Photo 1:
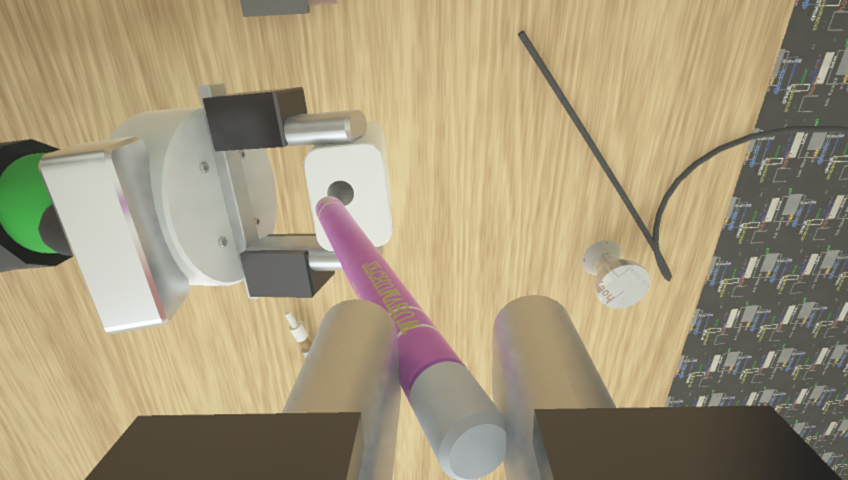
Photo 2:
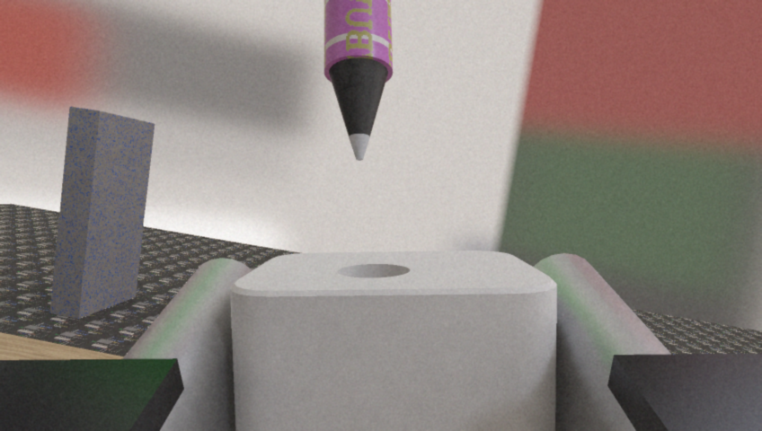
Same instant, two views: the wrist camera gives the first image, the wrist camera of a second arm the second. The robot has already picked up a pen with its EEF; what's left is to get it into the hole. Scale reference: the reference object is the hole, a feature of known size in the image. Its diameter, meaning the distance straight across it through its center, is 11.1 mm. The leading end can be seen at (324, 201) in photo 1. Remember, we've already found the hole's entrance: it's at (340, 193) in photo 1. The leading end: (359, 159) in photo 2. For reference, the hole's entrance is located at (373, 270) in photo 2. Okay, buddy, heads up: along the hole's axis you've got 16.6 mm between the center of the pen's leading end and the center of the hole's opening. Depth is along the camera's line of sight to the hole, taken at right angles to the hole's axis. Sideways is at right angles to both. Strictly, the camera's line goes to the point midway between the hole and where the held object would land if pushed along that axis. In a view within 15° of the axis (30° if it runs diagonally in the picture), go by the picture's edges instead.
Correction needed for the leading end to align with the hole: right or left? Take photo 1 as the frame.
Right
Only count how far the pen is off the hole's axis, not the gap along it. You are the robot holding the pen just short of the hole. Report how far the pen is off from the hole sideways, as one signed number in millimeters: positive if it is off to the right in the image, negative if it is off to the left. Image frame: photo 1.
-5 mm
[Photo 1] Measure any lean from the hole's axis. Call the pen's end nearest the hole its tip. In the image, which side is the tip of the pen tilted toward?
Left
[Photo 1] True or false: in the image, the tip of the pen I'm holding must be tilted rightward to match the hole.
True
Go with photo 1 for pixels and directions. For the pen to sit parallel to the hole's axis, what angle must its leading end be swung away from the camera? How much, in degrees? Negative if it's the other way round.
-8
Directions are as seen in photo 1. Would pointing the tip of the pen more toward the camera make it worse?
No
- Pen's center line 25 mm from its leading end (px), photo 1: (334, 218)
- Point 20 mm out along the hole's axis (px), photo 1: (336, 206)
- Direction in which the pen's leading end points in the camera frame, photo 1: [-0.32, -0.29, 0.90]
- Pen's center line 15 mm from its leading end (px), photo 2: (358, 60)
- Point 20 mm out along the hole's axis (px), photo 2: (371, 137)
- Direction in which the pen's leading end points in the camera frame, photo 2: [0.02, 0.98, -0.18]
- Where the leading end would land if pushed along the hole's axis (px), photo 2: (362, 276)
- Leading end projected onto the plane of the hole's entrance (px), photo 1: (329, 191)
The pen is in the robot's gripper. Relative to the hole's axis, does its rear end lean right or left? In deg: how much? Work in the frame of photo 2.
0°
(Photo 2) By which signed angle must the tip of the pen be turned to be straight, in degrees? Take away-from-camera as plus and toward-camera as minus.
+14°
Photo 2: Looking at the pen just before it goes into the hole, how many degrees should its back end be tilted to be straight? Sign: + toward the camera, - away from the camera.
+14°
